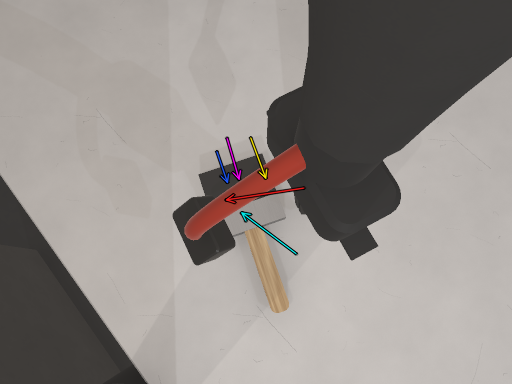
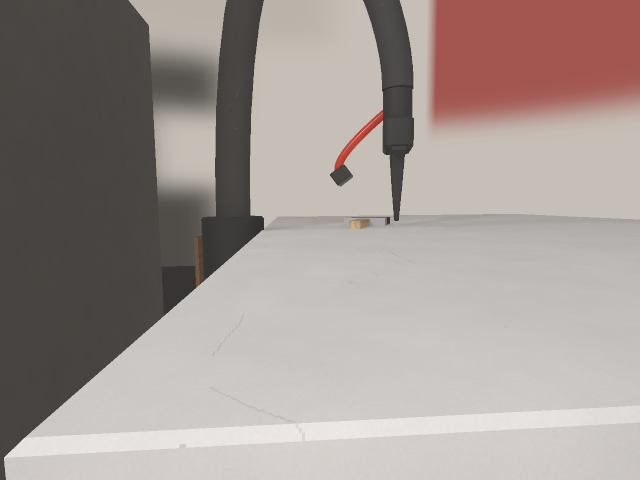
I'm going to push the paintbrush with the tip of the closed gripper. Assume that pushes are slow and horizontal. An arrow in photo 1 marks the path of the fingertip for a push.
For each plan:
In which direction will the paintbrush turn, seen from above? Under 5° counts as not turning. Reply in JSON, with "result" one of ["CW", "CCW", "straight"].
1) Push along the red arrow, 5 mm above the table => {"result": "CCW"}
